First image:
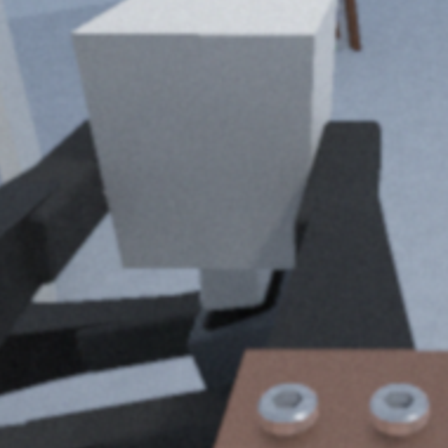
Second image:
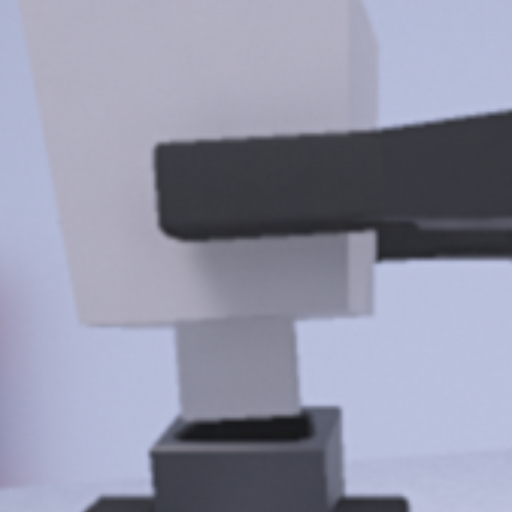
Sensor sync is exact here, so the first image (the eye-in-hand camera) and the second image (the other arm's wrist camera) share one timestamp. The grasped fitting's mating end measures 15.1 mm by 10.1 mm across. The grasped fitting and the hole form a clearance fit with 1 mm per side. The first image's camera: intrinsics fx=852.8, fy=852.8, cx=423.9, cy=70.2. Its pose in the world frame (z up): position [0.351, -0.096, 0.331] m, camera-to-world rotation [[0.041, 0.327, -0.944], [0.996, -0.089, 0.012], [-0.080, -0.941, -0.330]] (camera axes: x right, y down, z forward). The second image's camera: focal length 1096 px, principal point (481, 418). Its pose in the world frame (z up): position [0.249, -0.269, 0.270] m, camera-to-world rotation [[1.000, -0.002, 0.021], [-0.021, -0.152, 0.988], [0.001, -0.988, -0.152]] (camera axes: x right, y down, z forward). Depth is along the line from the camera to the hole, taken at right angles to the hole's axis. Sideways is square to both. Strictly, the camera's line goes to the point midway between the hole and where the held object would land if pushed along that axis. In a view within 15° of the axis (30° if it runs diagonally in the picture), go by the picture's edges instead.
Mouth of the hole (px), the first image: (246, 294)
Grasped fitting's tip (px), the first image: (239, 287)
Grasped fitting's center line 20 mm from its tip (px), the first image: (232, 180)
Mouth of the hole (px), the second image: (250, 425)
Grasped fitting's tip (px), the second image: (247, 415)
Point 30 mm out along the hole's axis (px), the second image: (233, 190)
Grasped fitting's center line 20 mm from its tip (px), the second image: (236, 258)
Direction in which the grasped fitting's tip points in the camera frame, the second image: [0.06, 1.00, 0.07]
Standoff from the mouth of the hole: 2 mm
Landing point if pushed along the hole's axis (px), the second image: (248, 427)
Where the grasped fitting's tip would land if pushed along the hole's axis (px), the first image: (242, 294)

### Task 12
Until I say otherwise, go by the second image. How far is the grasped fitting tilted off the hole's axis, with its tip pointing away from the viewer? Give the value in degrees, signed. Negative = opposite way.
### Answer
-15

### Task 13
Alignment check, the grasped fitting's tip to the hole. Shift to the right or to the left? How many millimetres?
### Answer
0 mm

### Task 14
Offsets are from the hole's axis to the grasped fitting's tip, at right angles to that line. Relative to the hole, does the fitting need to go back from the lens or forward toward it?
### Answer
Back from the lens, 1 mm.

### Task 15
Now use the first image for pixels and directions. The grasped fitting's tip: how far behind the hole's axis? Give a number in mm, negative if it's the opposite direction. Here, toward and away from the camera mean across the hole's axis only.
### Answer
0
